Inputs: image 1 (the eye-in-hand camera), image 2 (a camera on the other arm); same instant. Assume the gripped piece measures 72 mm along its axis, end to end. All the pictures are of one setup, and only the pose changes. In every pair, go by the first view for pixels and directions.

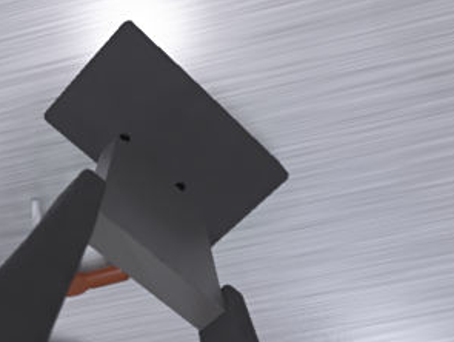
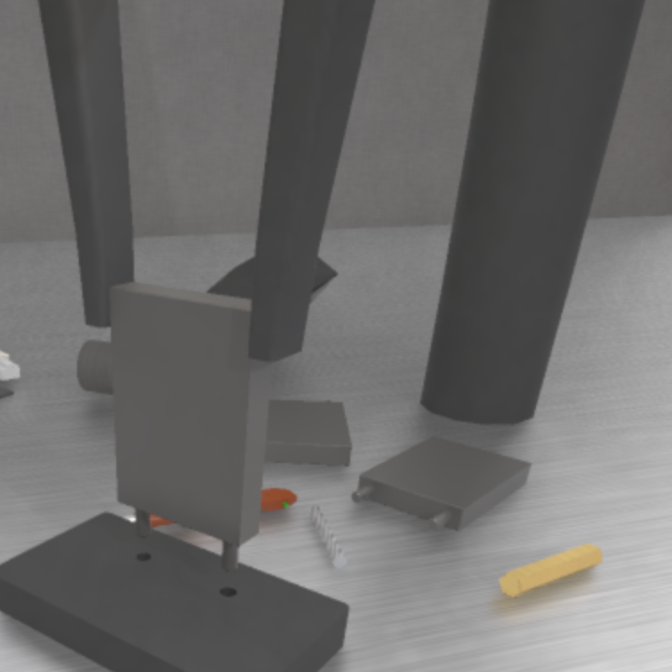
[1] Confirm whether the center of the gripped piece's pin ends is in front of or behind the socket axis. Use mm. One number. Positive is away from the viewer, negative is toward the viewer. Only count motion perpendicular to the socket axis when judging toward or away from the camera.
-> 0.0
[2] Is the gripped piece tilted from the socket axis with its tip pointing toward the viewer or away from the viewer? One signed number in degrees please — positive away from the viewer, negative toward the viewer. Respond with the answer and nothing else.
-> 0
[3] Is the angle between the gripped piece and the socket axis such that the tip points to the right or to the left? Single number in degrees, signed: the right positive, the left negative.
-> 0

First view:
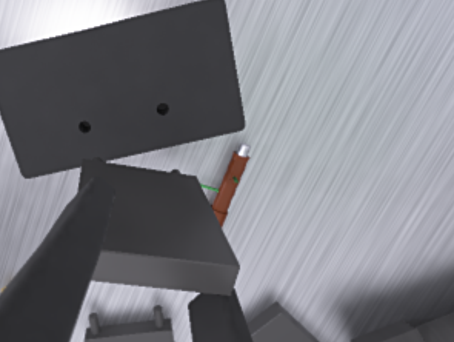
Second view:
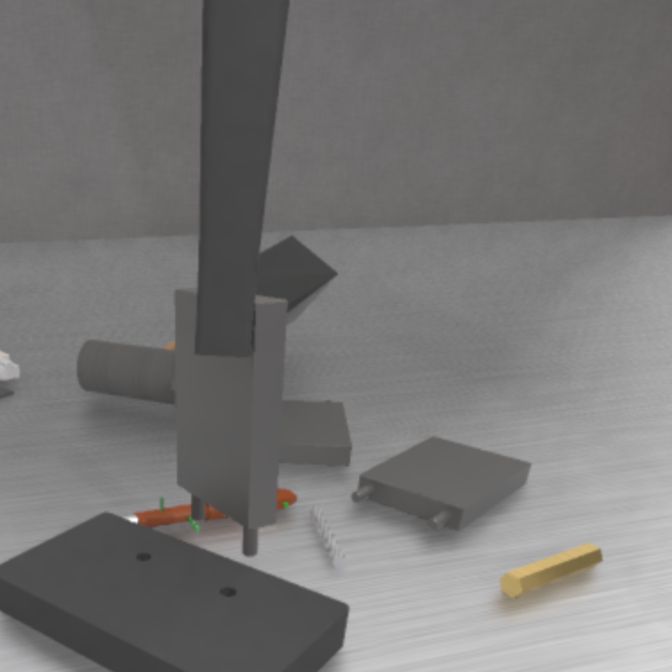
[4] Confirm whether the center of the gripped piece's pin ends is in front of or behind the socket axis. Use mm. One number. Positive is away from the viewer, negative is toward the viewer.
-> +19.1
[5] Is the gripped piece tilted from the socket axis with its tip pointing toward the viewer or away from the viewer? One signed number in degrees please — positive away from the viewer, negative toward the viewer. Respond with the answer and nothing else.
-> -2
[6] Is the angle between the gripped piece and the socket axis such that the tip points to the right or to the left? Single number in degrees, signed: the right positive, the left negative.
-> -5

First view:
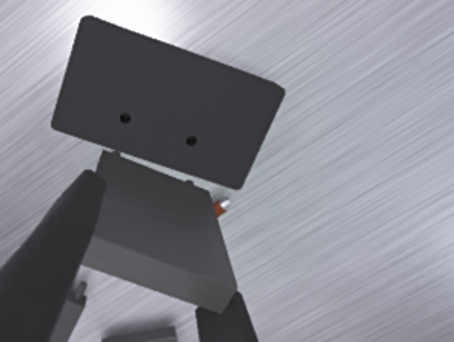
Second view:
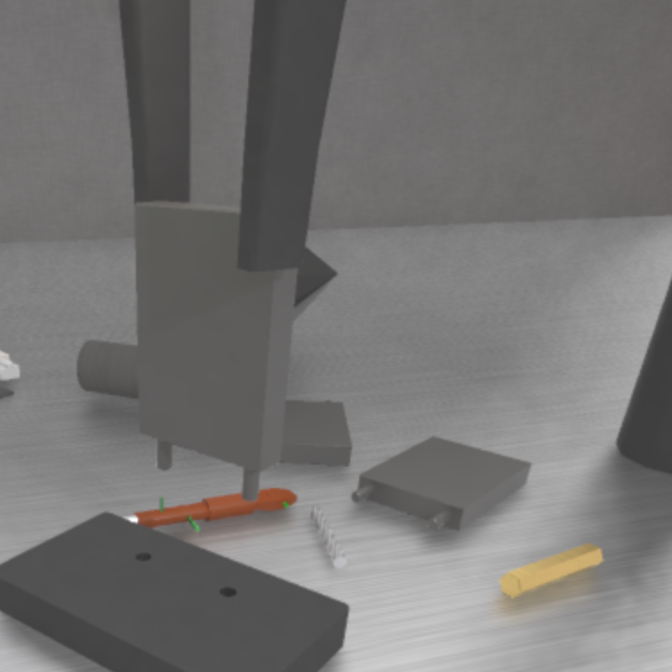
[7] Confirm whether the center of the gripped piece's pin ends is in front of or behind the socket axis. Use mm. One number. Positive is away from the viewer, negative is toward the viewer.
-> +9.7
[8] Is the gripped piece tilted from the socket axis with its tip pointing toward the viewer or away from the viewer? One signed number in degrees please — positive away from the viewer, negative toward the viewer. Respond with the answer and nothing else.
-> 0
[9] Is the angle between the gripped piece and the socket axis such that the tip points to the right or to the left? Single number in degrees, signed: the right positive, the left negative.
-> 0

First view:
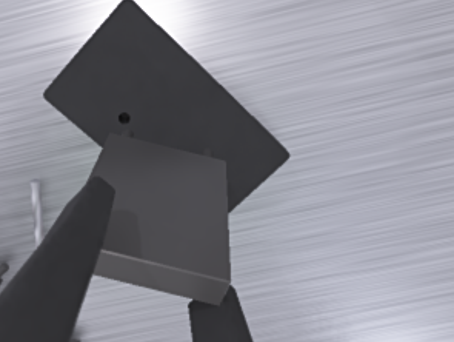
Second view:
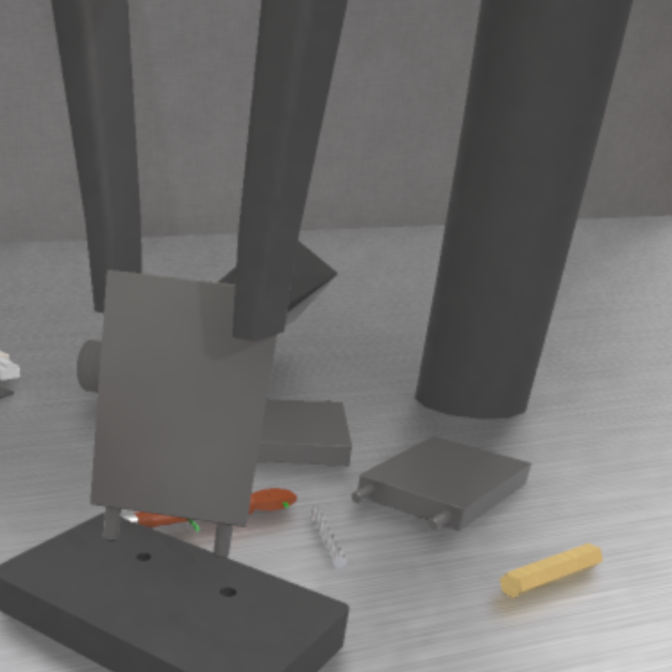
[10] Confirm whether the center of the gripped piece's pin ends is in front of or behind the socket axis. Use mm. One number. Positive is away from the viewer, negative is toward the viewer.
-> -3.4
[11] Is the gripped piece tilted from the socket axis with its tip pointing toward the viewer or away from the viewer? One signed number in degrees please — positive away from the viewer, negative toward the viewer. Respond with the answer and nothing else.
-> -10
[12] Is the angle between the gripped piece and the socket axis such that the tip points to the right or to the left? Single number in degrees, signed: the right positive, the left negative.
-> +8

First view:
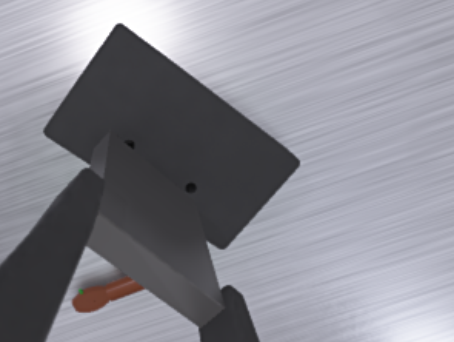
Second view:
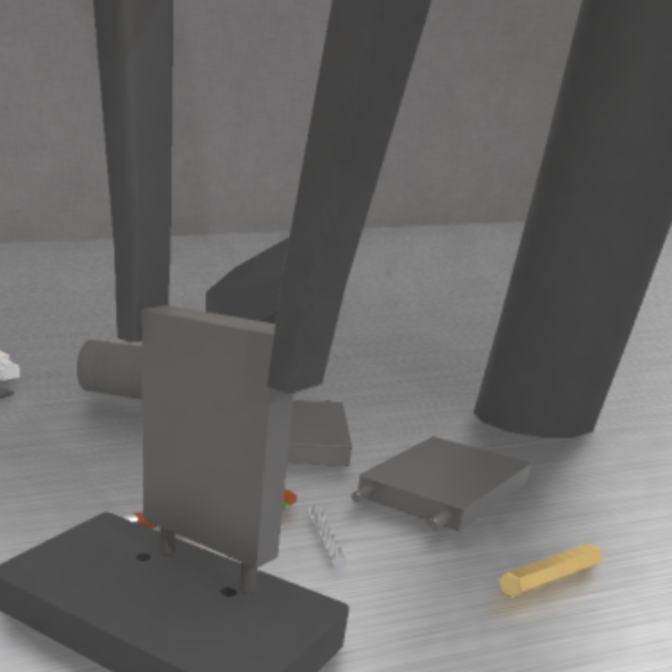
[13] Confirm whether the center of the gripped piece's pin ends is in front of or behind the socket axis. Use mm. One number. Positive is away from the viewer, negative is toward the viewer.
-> -3.3
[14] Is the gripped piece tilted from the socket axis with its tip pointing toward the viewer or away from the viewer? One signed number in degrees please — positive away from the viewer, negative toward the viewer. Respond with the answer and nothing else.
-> -2
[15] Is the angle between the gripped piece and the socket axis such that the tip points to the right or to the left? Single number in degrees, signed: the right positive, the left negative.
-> +1
